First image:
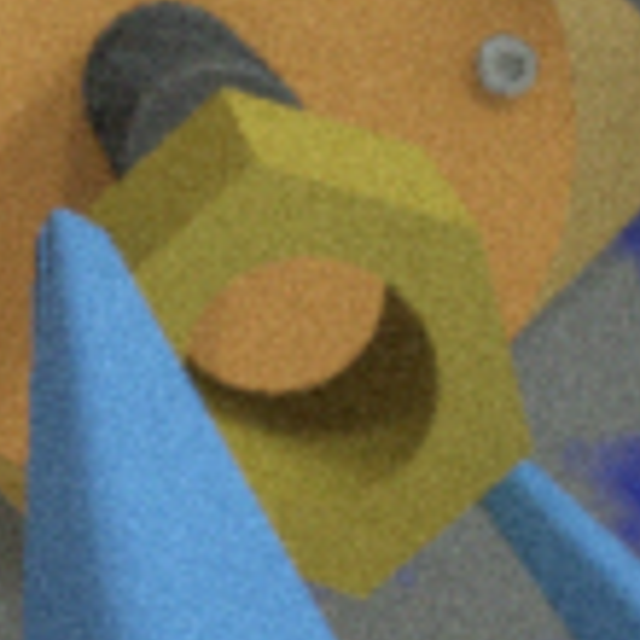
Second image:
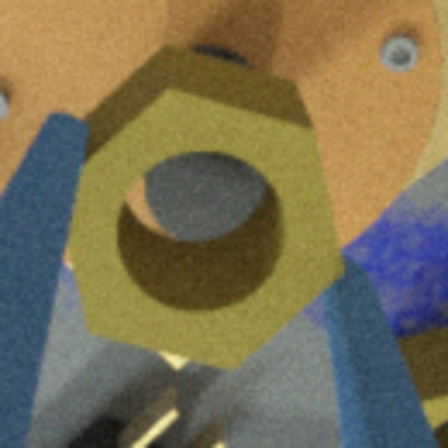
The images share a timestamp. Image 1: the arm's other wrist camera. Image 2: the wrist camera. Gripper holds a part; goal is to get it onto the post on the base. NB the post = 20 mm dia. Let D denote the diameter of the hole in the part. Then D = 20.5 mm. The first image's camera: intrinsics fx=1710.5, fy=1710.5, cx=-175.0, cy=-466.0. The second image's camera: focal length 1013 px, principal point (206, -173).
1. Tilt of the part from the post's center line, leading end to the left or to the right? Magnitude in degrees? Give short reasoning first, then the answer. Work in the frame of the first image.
Leading end at (270, 281)
10 mm back along its center line: (292, 337)
If it were straight, that would be at (298, 324)
The difference has a component of 6.0 px to the left
At about 11.8 px/mm, that's 6.0 / 11.8 = 0.5 mm
Its back end leans asin(0.5 / 10) = 3° that way, so its leading end points to the right
So: right, 3°

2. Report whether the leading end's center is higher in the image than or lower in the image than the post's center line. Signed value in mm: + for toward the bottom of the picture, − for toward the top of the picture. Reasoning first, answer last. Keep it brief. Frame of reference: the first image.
Leading end at (270, 281), post at (223, 165)
Gap along the axis ≈ 7.9 mm
Pushed straight on, it lands at (250, 251)
Its miss has a component of 85.5 px toward the bottom of the picture
Scale that way ≈ 10.7 px/mm
Offset = 85.5 / 10.7 = 8.0 mm
So: 8.0

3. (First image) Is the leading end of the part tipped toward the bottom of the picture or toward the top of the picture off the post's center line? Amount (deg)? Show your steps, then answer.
Leading end at (270, 281)
10 mm back along its center line: (292, 337)
If it were straight, that would be at (298, 324)
The difference has a component of 12.9 px toward the bottom of the picture
At about 12.09 px/mm, that's 12.9 / 12.09 = 1.1 mm
Its back end leans asin(1.1 / 10) = 6° that way, so its leading end points toward the top of the picture
So: up, 6°

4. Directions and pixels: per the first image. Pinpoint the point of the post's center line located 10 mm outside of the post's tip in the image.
(246, 198)

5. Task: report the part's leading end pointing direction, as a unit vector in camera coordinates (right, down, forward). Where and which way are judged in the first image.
[0.07, -0.04, 1.00]

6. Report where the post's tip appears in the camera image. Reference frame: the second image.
(209, 190)

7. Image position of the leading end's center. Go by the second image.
(194, 170)

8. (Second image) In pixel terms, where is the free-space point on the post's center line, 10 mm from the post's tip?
(210, 231)

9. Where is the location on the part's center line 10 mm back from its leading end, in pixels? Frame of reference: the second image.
(198, 204)

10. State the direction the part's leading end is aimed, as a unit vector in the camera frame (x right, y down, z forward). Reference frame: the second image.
[-0.06, -0.11, 0.99]

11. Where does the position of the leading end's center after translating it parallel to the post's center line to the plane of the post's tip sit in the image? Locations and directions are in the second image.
(194, 140)
